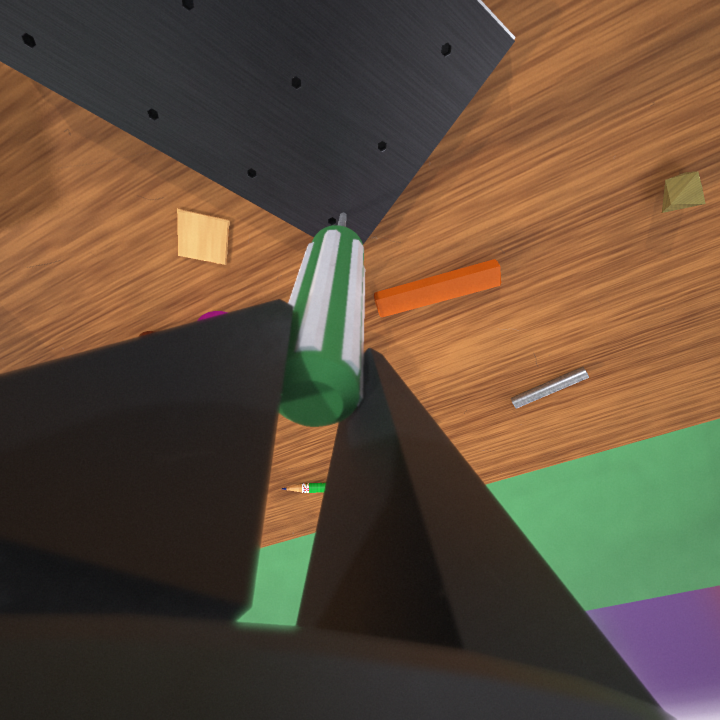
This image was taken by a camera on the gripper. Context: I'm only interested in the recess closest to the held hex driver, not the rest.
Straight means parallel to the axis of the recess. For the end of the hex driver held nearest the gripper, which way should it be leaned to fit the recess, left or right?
right
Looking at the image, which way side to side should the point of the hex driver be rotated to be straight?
Left
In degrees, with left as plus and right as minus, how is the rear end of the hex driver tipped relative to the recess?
+5°
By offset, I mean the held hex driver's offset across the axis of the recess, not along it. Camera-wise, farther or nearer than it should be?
Nearer
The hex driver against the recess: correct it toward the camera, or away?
away
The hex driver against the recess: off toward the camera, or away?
toward the camera
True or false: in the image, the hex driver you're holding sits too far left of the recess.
False
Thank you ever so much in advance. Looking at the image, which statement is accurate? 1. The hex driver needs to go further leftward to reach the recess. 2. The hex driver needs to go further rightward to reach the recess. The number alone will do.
1
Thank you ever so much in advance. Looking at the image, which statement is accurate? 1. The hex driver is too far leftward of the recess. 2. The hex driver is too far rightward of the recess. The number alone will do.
2
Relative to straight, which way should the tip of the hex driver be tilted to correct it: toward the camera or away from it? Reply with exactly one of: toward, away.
toward
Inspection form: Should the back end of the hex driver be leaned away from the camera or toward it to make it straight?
The back end should be leaned 9° away from the camera.
